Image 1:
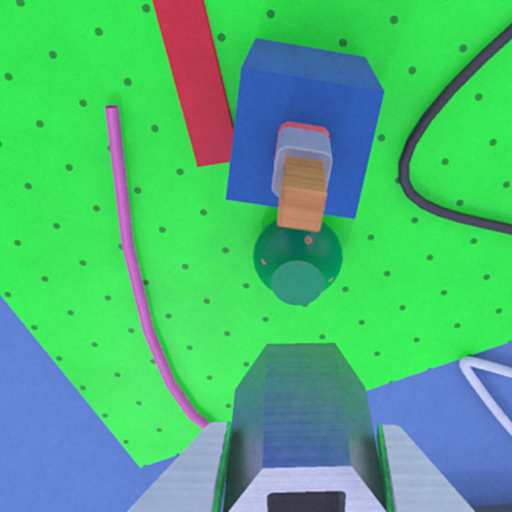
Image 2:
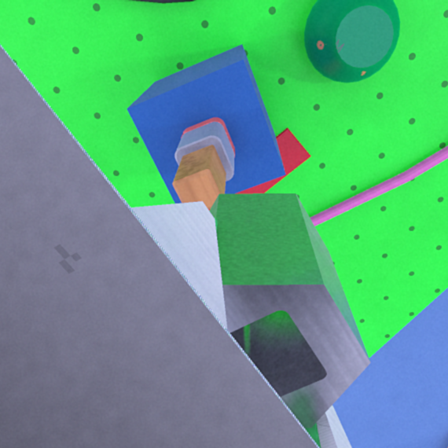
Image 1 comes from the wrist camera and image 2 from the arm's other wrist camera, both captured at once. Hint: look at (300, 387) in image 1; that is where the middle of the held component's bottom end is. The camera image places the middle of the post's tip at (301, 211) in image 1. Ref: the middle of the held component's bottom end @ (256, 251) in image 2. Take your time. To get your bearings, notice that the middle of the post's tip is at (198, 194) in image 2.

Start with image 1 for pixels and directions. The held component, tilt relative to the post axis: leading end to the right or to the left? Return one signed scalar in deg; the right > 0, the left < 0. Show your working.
Leading end at (300, 387)
20 mm back along its center line: (303, 463)
If it were straight, that would be at (300, 462)
The difference has a component of 3.7 px to the right
At about 5.36 px/mm, that's 3.7 / 5.36 = 0.7 mm
Its rear end leans asin(0.7 / 20) = 2° that way, so its leading end points to the left
Answer: -2
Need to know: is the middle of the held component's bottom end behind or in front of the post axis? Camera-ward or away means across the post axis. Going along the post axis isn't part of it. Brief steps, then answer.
Image 1: leading end at (300, 387), post at (301, 211)
Image 2: leading end at (256, 251), post at (198, 194)
Let g be the gap along the axis, d the offset away from image 1's camera, and s the offset to the right in image 1
s ≈ -0.2 mm
In image 1 it looks 38.3 mm out along the axis: 0.43 g + 0.9 d = 38.3
In image 2 it looks 8.5 mm out along the axis: 0.4 g - 0.64 d - 0.66 s = 8.5
Solving: g = 50.4 mm, d = 18.5 mm
Answer: Behind
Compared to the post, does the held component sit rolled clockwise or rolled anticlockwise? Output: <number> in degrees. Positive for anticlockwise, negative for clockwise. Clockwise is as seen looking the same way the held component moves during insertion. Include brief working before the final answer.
Across its leading end, its midline runs from (239, 388) to (361, 386)
Matched to the post, that would run from (239, 381) to (359, 393)
So it's rolled about 9° anticlockwise
Answer: 9
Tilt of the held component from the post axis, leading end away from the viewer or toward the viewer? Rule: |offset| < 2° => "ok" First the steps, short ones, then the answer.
If it were straight, the held component would be seen about 42° from end-on
It's seen about 43° from end-on
Its rear end leans 43 - 42 = 1° away from the viewer, so its leading end points toward the viewer
Answer: ok
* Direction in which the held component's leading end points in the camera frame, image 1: [-0.04, -0.44, 0.90]
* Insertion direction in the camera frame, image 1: [-0.01, -0.43, 0.90]
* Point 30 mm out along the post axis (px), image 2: (188, 242)
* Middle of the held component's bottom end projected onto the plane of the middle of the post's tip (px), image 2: (250, 165)
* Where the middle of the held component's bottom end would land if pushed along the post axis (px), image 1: (300, 268)
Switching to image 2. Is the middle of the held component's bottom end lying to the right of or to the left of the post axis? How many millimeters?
Right, 15.2 mm
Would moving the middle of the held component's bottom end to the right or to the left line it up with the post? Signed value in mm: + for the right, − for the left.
-15.2
